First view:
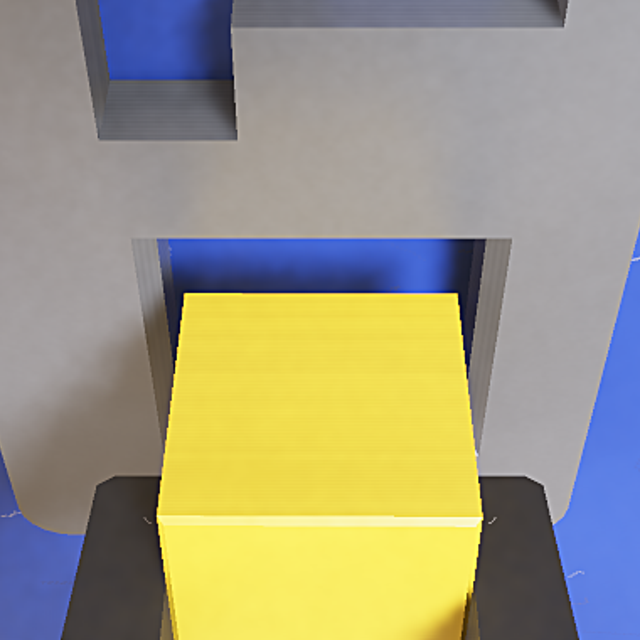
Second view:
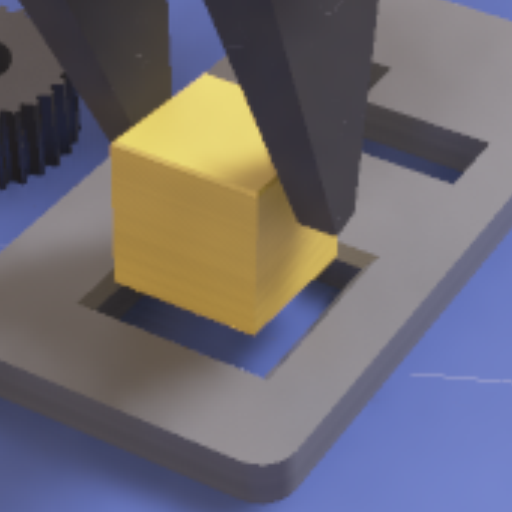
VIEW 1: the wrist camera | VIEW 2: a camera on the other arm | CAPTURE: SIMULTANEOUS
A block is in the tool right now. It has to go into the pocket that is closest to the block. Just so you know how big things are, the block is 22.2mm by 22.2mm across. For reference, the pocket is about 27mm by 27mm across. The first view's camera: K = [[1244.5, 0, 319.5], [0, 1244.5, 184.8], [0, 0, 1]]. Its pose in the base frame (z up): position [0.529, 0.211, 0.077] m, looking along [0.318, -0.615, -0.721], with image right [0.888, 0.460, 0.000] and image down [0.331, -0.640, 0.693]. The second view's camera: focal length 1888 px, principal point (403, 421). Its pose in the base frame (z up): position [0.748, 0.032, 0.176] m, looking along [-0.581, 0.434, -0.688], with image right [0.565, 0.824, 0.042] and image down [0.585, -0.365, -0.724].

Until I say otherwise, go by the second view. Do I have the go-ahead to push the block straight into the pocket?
Not yet. Tilt the block's tail end 2.1° left and 3.8° toward the camera, pivoting on its leading end. Then slide it straight in.
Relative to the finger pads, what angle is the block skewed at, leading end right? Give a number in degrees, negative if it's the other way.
0.3
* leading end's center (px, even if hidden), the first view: (320, 380)
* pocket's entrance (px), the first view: (321, 357)
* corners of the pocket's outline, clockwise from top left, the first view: (154, 252), (488, 252), (462, 445), (180, 445)
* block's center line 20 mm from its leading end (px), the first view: (319, 582)
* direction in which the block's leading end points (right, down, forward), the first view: [0.01, -0.64, 0.77]
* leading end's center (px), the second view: (227, 271)
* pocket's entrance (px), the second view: (230, 279)
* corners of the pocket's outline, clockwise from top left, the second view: (94, 300), (201, 199), (362, 259), (263, 368)
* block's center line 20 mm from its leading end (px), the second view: (229, 146)
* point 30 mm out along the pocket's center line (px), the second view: (225, 98)
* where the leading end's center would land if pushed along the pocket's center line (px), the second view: (227, 282)
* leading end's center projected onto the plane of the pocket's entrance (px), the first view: (320, 362)
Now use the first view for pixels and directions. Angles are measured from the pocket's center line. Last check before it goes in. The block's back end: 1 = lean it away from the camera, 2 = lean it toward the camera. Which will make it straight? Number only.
1
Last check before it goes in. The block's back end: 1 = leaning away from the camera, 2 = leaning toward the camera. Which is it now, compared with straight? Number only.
2
